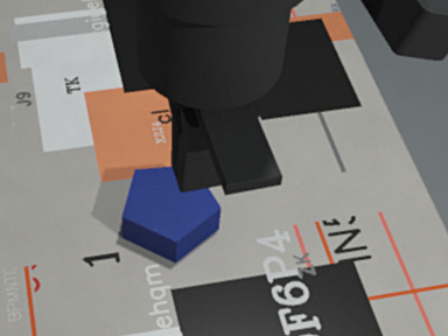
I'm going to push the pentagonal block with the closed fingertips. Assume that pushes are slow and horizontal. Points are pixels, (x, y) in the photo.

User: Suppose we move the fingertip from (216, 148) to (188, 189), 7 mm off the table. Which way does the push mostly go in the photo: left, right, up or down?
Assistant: down

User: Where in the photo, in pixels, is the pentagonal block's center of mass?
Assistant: (169, 210)

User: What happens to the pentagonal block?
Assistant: It slides along with almost no turn.
